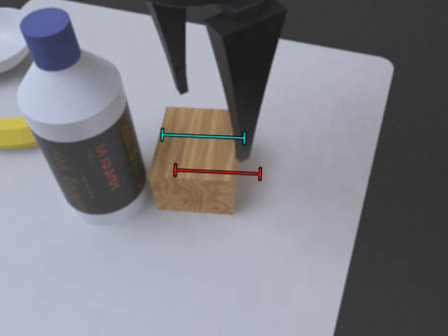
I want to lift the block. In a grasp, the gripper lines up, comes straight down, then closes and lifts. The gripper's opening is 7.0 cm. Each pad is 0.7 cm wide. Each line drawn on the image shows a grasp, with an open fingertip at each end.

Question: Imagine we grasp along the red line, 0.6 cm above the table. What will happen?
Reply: A finger hits the block on the way in.
